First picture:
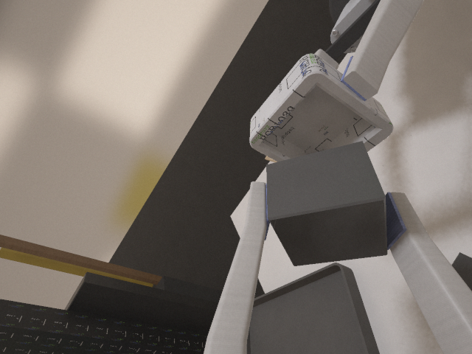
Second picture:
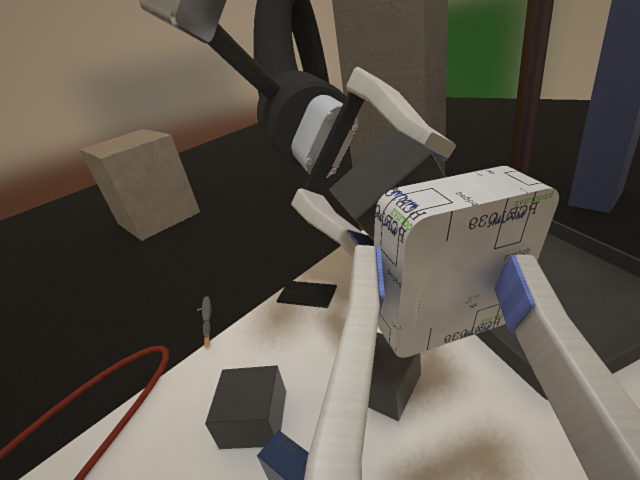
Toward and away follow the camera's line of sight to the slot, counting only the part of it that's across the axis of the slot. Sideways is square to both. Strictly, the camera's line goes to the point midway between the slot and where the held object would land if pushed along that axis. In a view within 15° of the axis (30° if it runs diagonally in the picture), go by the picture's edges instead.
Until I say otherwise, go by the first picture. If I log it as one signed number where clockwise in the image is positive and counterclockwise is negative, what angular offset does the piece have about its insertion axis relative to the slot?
35.2°
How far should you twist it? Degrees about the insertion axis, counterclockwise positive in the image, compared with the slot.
+35.2
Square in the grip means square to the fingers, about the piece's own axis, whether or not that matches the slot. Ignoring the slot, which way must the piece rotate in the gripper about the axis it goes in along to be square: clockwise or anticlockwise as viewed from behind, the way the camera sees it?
clockwise
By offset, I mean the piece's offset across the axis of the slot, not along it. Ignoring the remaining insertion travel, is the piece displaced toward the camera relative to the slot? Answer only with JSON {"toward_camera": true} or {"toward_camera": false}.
{"toward_camera": false}
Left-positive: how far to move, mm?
-3.9 mm
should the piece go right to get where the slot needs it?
yes
